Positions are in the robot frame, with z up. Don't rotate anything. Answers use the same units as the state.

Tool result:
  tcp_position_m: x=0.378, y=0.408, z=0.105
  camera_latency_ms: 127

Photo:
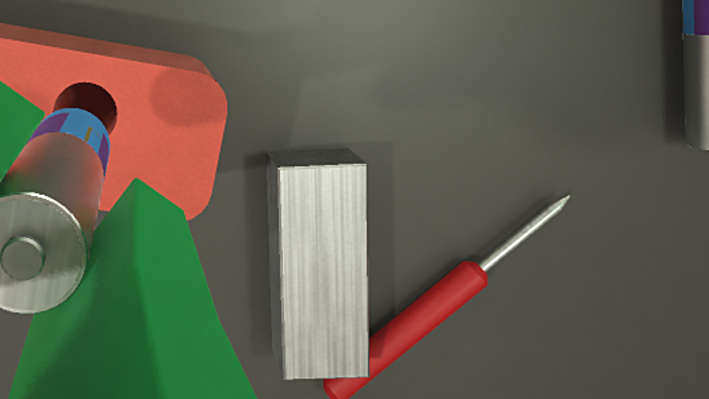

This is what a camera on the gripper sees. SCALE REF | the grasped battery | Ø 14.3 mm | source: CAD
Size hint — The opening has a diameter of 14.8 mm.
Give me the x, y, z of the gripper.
x=0.378, y=0.408, z=0.105
